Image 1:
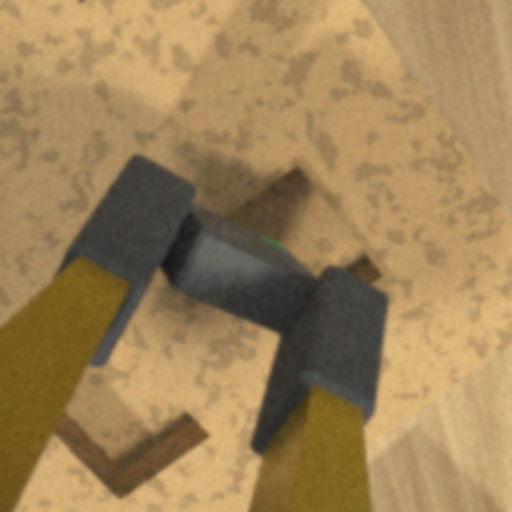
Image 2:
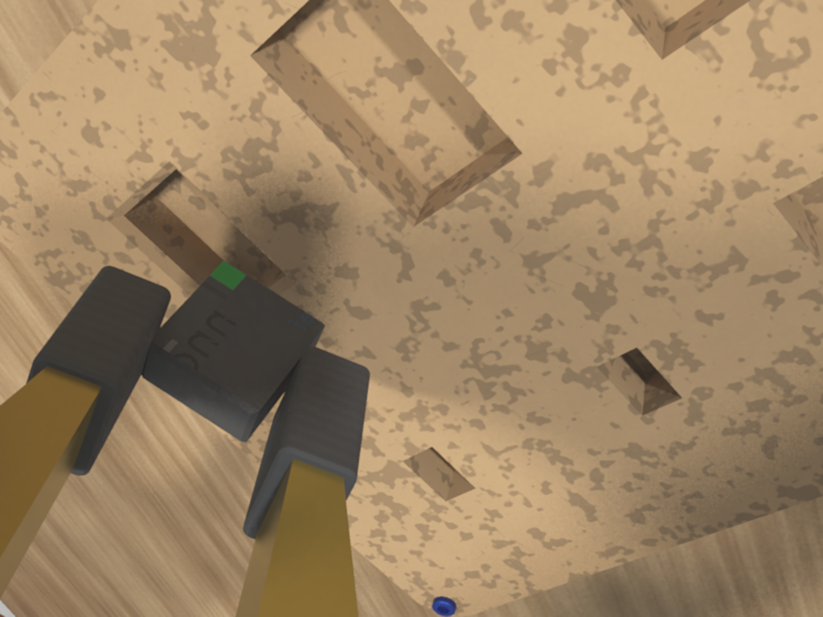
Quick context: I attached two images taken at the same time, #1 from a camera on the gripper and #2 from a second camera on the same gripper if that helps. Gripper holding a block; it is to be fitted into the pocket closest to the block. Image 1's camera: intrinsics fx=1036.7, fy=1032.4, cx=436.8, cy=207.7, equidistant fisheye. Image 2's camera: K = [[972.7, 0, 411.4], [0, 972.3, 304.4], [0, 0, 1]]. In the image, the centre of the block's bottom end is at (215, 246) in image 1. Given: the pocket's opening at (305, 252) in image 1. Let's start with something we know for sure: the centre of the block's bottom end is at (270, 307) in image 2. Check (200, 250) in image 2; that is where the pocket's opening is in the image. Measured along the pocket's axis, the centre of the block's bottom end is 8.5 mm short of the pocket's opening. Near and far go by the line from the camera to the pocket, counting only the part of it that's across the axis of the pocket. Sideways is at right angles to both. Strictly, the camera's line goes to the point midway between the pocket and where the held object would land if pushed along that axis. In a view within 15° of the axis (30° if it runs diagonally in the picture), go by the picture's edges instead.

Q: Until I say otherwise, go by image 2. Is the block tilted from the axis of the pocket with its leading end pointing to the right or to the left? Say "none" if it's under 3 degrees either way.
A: right
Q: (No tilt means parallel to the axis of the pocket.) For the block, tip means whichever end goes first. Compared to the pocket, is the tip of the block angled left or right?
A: Right.
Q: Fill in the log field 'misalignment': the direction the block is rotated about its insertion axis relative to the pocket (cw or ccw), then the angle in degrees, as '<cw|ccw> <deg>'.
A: ccw 24.1
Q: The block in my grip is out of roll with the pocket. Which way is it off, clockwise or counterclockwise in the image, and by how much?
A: Counterclockwise, by 24.1°.
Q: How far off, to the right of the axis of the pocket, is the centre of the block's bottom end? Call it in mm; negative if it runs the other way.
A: +14
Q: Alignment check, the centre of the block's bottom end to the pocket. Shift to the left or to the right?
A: left
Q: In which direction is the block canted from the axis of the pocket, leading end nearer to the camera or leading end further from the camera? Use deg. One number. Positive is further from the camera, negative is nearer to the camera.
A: -9.8
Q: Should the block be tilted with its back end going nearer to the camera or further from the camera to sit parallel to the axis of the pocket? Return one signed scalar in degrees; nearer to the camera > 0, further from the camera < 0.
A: +9.8
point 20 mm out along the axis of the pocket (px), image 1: (318, 297)
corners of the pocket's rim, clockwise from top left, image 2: (118, 221), (171, 174), (282, 280), (226, 320)
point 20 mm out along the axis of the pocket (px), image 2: (147, 324)
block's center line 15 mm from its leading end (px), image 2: (217, 369)
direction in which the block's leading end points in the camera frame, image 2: [0.43, -0.62, 0.66]
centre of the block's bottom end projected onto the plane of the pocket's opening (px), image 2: (288, 276)
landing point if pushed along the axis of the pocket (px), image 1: (214, 229)
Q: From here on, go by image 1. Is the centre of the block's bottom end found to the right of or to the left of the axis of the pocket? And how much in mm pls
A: 14 mm left
